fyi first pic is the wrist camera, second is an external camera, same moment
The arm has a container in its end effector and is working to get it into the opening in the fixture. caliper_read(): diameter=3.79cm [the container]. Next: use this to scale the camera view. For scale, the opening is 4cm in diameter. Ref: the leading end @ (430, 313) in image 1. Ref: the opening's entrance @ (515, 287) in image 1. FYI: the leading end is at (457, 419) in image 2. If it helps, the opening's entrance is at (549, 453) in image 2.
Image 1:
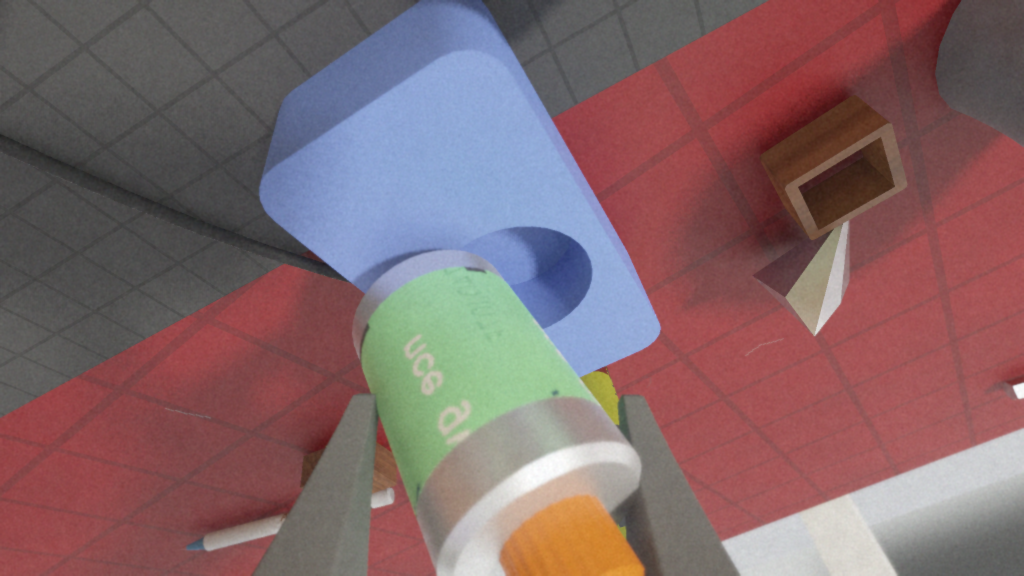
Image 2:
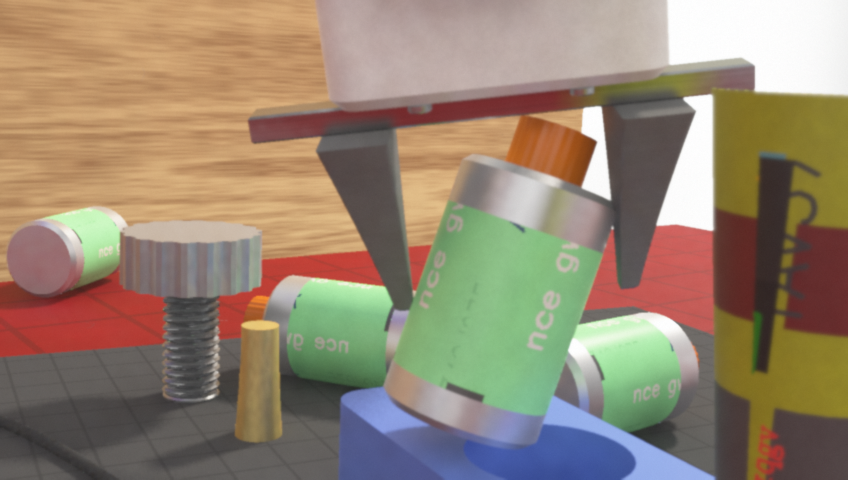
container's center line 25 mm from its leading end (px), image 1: (470, 385)
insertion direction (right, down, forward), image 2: [-0.04, 0.99, 0.17]
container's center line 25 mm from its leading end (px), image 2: (492, 319)
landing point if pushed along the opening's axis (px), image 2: (455, 446)

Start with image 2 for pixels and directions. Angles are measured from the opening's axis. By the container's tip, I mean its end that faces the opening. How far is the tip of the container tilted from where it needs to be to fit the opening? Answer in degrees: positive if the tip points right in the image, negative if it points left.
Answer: -15.9°

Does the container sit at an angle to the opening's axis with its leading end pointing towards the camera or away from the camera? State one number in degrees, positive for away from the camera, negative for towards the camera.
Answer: -8.7

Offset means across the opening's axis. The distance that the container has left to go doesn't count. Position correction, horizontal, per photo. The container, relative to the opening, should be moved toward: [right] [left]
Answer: Right

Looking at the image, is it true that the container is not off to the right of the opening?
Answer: Yes
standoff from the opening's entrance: 6.6 mm
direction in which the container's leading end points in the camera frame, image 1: [-0.43, -0.57, 0.70]
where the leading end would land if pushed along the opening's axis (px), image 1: (428, 293)
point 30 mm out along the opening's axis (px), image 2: (557, 328)
